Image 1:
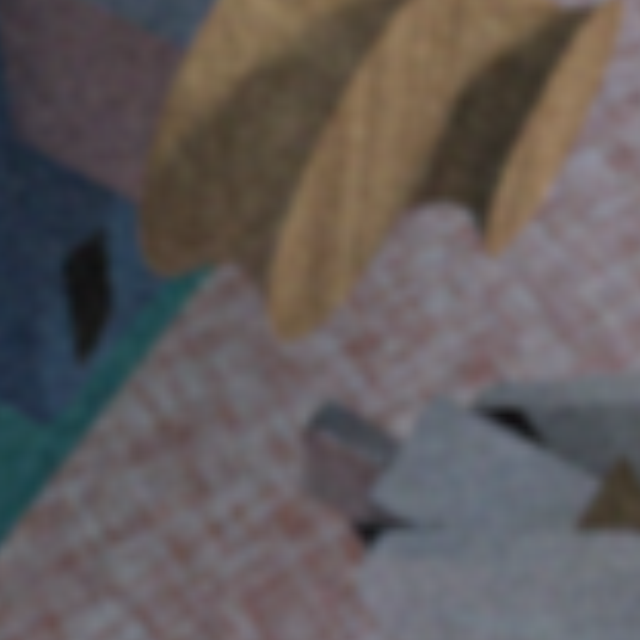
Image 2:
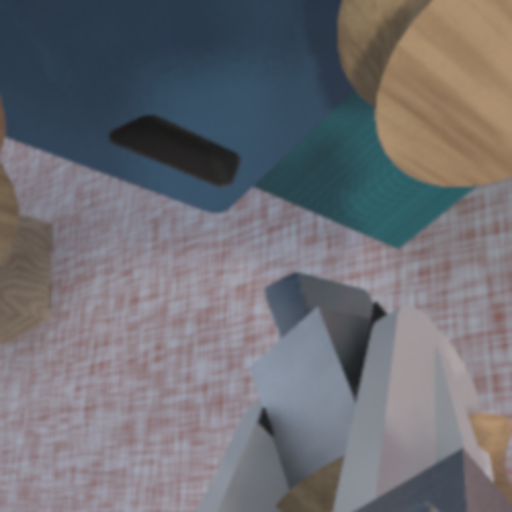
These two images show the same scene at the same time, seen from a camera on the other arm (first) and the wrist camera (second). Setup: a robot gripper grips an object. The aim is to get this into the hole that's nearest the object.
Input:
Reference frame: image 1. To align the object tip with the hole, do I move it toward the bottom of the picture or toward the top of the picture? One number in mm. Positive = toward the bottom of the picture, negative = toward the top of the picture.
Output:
-2.3
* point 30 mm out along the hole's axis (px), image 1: [284, 405]
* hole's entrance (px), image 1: [90, 296]
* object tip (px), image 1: [316, 443]
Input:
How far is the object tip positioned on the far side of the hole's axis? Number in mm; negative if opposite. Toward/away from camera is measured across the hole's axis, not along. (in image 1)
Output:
+18.7
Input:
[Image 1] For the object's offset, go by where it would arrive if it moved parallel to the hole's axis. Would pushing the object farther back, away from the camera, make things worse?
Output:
Yes
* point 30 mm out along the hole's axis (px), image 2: [224, 277]
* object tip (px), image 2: [322, 290]
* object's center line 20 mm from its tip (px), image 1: [444, 515]
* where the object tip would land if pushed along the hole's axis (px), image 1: [122, 333]
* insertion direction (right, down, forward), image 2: [-0.37, -0.79, 0.49]
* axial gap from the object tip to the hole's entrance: 32.2 mm
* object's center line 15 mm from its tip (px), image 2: [350, 359]
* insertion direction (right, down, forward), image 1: [-0.85, -0.46, 0.27]
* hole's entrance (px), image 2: [184, 151]
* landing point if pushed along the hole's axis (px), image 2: [272, 164]
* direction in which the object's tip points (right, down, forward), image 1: [-0.85, -0.46, 0.27]
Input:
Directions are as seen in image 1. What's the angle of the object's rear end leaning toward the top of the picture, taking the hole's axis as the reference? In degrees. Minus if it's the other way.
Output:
0
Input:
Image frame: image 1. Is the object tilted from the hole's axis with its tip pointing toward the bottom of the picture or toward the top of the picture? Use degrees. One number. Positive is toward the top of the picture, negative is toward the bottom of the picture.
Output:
0
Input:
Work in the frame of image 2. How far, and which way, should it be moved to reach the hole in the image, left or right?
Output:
15.2 mm left
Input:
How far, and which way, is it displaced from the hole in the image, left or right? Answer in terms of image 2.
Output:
15.2 mm right
